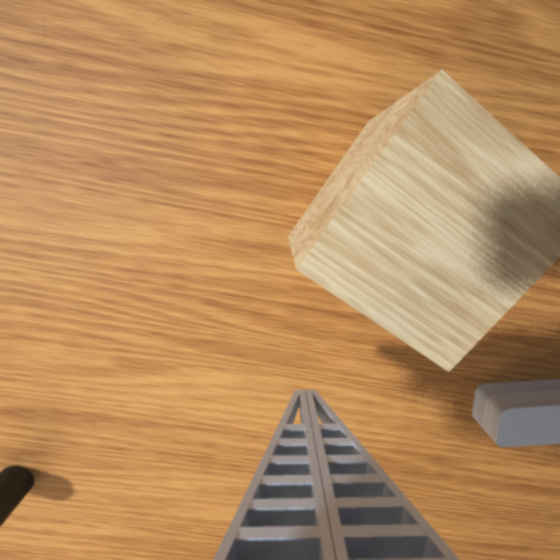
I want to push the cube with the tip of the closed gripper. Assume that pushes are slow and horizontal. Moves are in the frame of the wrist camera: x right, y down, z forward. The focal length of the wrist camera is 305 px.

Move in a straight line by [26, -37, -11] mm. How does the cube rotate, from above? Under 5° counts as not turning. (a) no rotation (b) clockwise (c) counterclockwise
a

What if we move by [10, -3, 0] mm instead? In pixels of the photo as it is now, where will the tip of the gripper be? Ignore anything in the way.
[335, 387]

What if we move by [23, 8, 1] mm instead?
[373, 419]
